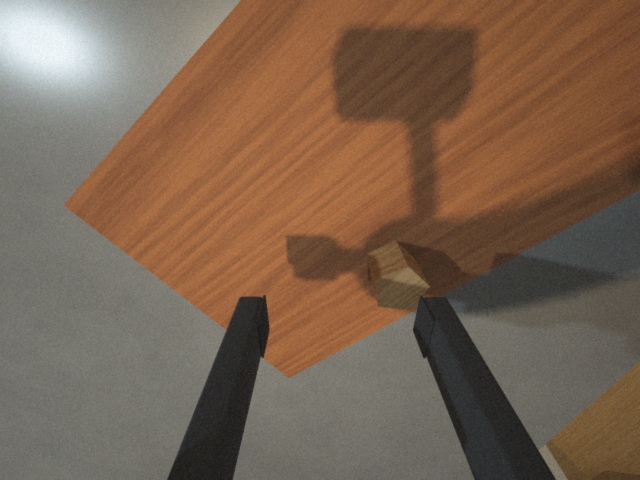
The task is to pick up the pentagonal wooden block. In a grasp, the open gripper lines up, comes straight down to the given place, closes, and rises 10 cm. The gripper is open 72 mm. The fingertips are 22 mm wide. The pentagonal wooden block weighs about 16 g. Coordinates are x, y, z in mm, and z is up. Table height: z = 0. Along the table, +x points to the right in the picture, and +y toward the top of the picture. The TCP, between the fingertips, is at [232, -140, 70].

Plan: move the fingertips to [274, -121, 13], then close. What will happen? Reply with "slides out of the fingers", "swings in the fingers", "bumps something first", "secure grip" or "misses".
misses

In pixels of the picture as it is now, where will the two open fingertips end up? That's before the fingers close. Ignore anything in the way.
[347, 227] and [461, 227]
